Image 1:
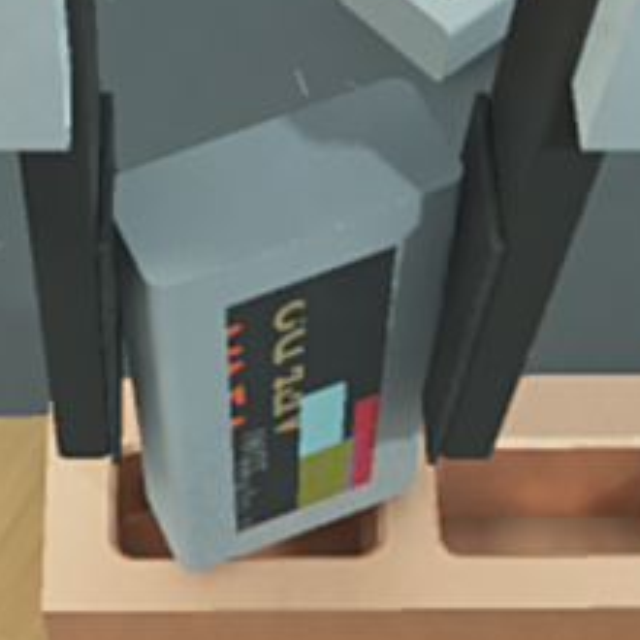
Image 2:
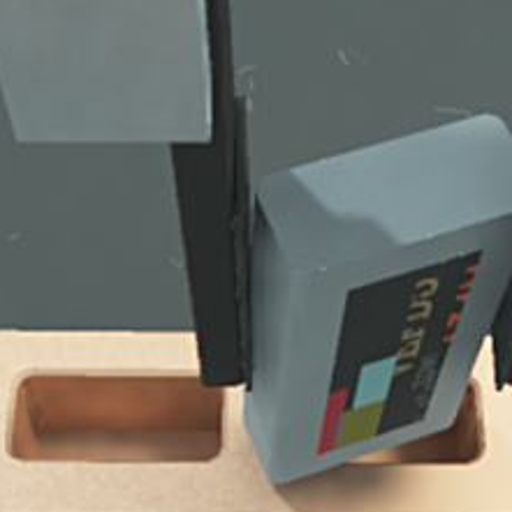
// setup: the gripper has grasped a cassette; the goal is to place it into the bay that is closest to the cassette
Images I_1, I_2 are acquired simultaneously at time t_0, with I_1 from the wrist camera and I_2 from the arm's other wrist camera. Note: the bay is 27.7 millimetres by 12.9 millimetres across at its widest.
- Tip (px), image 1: [280, 486]
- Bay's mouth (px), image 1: [246, 499]
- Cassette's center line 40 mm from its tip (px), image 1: [281, 237]
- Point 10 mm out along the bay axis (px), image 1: [248, 451]
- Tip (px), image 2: [348, 417]
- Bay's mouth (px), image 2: [374, 417]
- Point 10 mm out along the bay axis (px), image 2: [381, 378]
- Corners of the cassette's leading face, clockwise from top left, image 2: [238, 411], [421, 352], [457, 424], [270, 487]
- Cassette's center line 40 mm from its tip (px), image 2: [390, 234]
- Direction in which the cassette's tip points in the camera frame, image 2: [-0.06, 0.38, 0.92]
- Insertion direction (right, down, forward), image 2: [-0.02, 0.40, 0.92]
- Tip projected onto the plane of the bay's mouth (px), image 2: [347, 422]
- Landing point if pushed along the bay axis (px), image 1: [279, 492]
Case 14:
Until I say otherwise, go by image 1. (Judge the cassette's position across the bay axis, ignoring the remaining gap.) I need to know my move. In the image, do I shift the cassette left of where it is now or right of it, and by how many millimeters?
Left of it, 3 mm
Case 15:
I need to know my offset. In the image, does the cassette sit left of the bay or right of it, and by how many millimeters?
Right of it, 3 mm
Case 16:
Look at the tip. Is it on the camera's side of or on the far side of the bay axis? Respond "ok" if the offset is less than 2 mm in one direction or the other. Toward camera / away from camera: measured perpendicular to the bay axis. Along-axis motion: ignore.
ok
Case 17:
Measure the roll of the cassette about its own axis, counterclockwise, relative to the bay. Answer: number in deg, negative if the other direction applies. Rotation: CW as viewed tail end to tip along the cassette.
22
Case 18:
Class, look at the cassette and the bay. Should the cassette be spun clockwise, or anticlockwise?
clockwise
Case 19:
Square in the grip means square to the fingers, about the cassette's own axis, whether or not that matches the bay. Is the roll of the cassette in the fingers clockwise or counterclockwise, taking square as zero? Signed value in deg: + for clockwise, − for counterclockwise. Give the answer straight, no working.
-22
